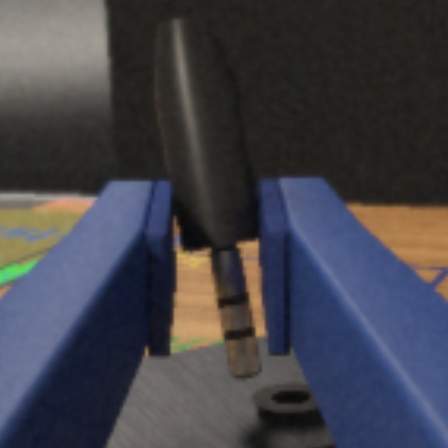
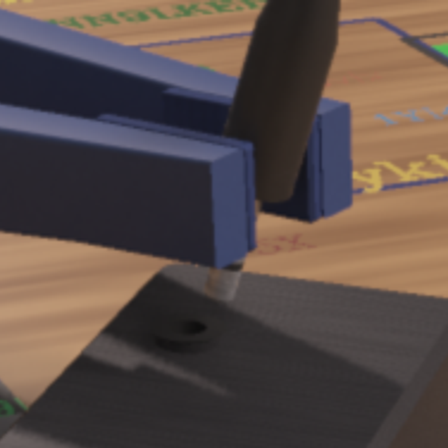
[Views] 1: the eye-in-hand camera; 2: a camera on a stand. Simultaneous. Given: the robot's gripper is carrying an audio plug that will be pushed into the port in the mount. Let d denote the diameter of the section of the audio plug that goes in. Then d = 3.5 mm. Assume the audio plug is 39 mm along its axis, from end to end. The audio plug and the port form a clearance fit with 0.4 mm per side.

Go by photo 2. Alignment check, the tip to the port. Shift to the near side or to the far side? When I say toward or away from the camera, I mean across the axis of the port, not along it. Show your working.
Photo 2: tip at [217, 297], port at [187, 327]
Photo 1: tip at [246, 377], port at [291, 397]
Let g be the gap along the axis, d the offset away from photo 2's camera, and s the offset to the right in photo 2
s ≈ 3.2 mm
In photo 2 it looks 3.4 mm out along the axis: 0.93 g + 0.37 d = 3.4
In photo 1 it looks -4.6 mm across the axis (right is positive): -0.74 d - 0.68 s = -4.6
Solving: g = 2.4 mm, d = 3.3 mm
So: Near side
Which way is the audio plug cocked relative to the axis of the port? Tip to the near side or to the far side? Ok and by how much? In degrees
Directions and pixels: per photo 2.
Far side, 2°
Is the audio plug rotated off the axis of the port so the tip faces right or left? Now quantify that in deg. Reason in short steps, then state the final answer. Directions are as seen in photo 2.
Tip at [217, 297]
30 mm back along its center line: [292, 45]
If it were straight, that would be at [225, 33]
The difference has a component of 67.8 px right
At about 9.4 px/mm, that's 67.8 / 9.4 = 7.2 mm
Its upper end leans asin(7.2 / 30) = 14° that way, so its tip points left
So: Left, 14°
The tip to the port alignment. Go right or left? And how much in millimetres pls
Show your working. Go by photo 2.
Tip at [217, 297], port at [187, 327]
Gap along the axis ≈ 2.3 mm
Pushed straight in, it lands at [216, 317]
Its miss has a component of 28.7 px right
Scale that way ≈ 8.93 px/mm
Offset = 28.7 / 8.93 = 3.2 mm
So: Left, 3.2 mm
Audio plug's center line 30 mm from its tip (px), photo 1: [197, 99]
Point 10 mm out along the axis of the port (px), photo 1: [286, 305]
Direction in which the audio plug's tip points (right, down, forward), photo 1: [0.18, 0.98, -0.10]
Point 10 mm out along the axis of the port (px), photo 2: [189, 242]
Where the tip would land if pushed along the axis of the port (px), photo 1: [248, 398]
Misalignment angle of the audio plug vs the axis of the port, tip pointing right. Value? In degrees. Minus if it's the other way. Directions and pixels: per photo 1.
7
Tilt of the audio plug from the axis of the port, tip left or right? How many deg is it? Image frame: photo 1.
Right, 7°
